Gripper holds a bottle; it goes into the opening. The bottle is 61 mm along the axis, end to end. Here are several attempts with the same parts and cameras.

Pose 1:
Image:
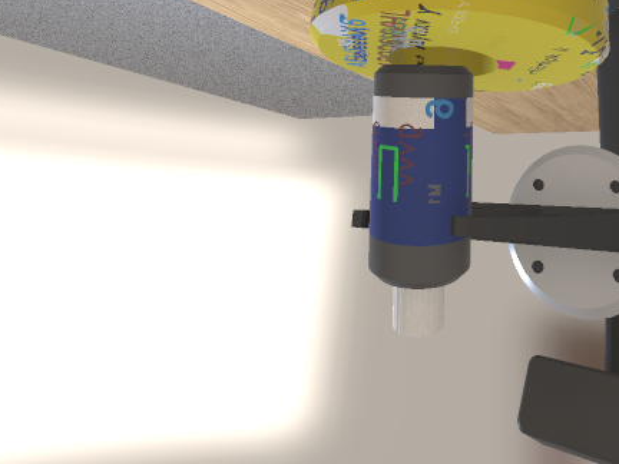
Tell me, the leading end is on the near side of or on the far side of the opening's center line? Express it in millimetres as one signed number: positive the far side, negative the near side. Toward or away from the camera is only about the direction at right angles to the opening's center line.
-6.2
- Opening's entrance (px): (442, 63)

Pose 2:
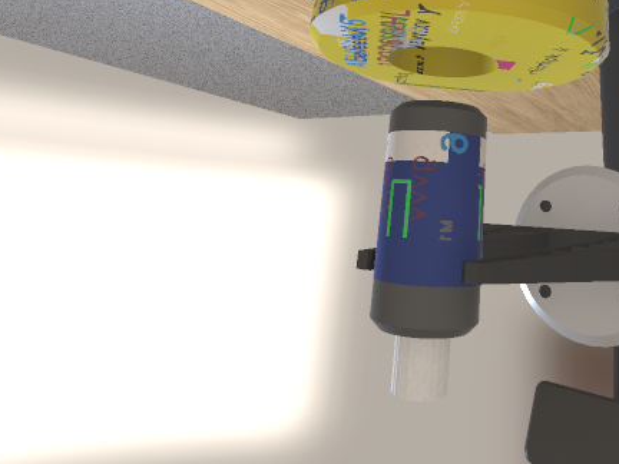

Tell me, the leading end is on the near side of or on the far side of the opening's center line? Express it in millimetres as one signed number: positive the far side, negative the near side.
0.0
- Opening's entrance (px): (442, 63)

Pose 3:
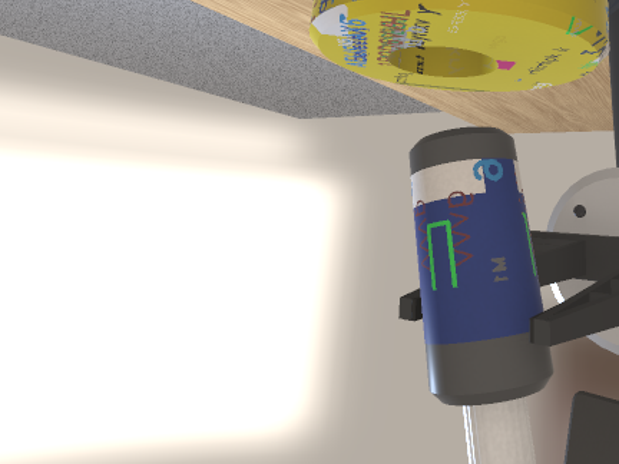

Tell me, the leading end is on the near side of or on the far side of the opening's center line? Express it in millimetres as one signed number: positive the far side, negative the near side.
-8.8
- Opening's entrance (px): (442, 63)

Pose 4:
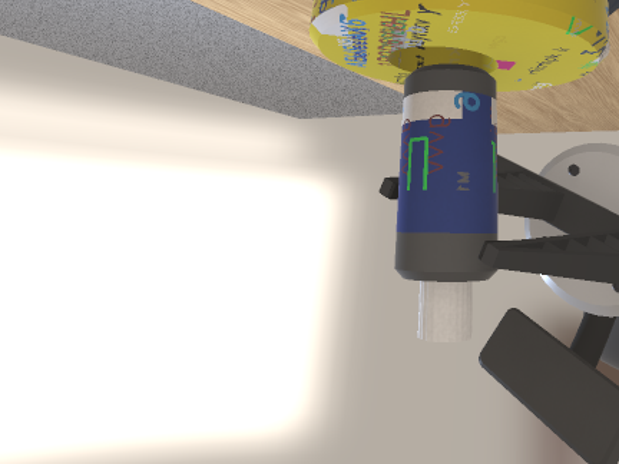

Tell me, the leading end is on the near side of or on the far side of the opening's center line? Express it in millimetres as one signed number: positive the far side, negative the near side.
4.4
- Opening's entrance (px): (442, 63)

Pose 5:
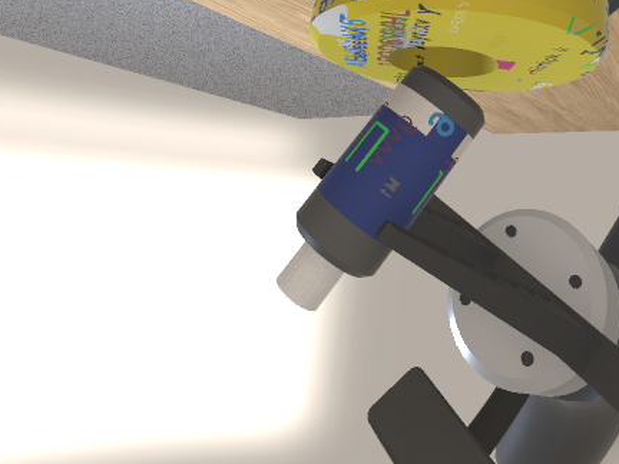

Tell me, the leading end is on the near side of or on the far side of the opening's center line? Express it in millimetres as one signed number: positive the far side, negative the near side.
4.6
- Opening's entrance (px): (442, 63)
